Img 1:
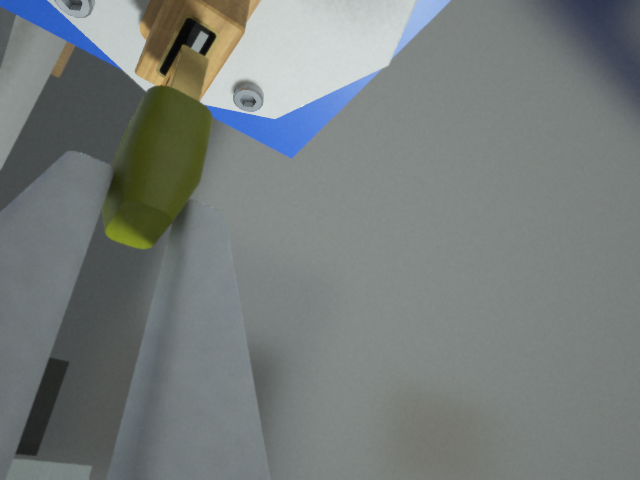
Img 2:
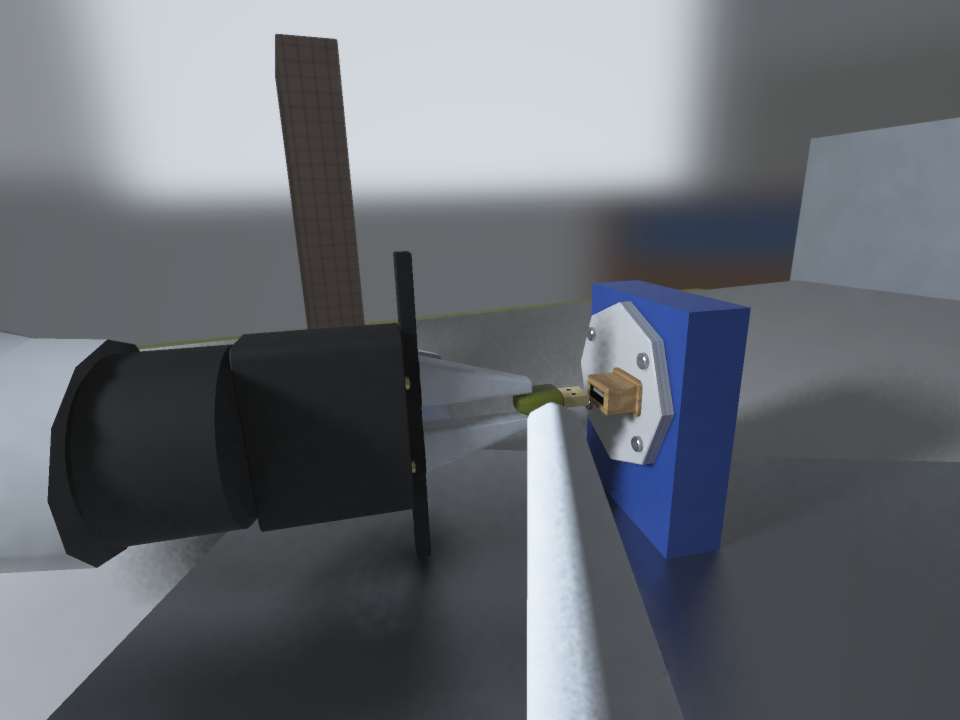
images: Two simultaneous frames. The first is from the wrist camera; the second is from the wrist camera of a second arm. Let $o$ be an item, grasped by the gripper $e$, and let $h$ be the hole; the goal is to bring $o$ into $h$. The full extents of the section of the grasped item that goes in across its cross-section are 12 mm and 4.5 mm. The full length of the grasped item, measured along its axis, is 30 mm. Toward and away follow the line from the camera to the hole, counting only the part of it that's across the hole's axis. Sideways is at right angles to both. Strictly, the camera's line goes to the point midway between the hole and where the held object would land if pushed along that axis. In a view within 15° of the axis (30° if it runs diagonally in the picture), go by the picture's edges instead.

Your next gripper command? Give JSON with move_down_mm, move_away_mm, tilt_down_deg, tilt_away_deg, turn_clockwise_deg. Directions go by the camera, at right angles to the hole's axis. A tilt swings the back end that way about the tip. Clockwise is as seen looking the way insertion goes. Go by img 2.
{"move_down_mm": 0.2, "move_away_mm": 0.2, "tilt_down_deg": 0, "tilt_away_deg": 0, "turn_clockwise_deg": 0}
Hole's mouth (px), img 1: (186, 54)
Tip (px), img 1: (181, 77)
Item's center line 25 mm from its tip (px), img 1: (146, 197)
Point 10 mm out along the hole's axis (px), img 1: (175, 92)
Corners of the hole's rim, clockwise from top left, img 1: (187, 15), (218, 34), (186, 87), (158, 71)
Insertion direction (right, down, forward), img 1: [0.02, -0.83, 0.56]
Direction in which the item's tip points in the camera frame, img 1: [0.02, -0.83, 0.56]
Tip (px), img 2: (583, 395)
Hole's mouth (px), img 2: (596, 394)
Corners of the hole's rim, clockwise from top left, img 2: (590, 384), (603, 393), (603, 405), (590, 395)
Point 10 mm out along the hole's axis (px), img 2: (574, 397)
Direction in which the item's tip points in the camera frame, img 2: [0.98, -0.09, 0.20]
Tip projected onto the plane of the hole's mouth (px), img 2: (596, 394)
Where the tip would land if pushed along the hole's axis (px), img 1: (188, 55)

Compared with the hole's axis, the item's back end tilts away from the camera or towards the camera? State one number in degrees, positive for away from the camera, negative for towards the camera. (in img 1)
0
